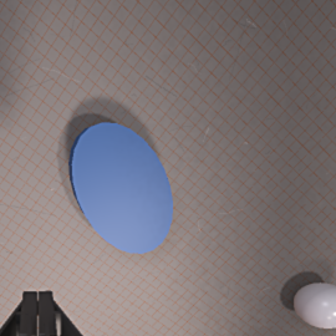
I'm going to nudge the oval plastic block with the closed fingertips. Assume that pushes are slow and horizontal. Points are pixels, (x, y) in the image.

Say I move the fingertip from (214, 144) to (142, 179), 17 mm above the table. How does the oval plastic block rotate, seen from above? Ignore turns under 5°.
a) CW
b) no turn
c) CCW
b
